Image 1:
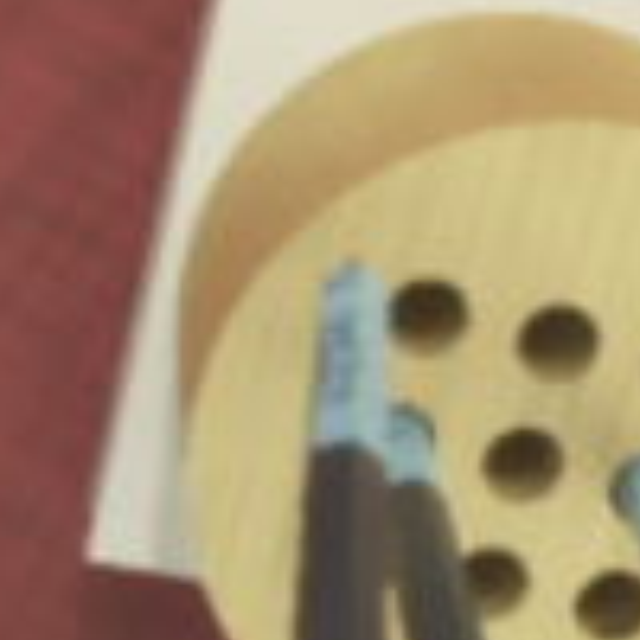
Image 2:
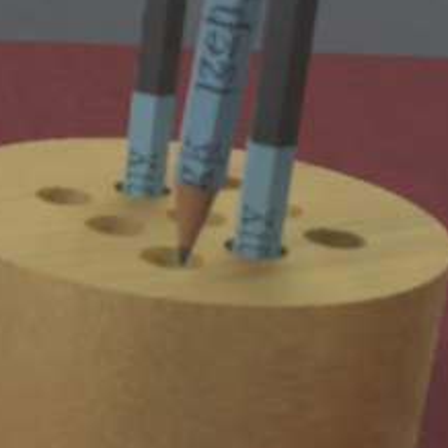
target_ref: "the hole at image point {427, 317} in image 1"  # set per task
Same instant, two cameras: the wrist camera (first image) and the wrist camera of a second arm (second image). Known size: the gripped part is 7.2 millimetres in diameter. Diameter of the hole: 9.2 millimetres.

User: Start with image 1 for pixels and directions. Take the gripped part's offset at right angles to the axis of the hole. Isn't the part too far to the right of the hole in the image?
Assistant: No
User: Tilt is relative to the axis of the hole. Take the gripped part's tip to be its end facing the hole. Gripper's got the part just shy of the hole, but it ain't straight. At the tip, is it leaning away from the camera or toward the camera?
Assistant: Away
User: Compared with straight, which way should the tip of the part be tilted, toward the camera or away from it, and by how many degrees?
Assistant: Toward the camera, 4°
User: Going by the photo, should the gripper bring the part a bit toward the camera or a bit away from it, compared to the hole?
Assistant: A bit away from the camera, 10.1 mm.
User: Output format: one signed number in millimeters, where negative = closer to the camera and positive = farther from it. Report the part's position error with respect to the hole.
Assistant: -10.1
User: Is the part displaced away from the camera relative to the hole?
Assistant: No
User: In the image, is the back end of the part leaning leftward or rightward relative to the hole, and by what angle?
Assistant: Leftward, 5°
